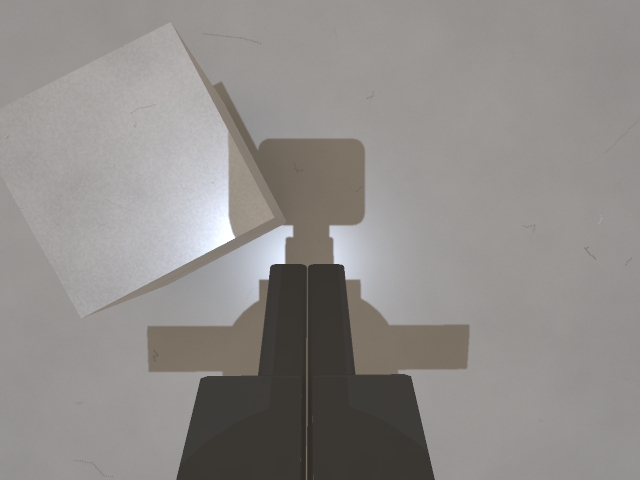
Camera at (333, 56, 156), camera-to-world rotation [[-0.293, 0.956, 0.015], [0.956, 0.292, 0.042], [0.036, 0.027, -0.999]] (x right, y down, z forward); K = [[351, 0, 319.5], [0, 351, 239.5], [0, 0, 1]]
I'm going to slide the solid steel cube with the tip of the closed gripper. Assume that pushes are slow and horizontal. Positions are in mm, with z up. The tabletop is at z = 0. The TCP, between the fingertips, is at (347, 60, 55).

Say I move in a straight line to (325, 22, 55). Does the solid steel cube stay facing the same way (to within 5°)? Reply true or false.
false

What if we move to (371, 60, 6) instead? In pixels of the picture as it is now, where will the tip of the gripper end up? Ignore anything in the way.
(290, 318)

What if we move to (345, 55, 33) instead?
(295, 261)

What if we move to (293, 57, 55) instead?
(353, 96)

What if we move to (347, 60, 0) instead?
(307, 262)

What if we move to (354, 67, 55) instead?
(325, 309)

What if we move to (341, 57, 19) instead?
(306, 249)

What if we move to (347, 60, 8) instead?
(307, 263)
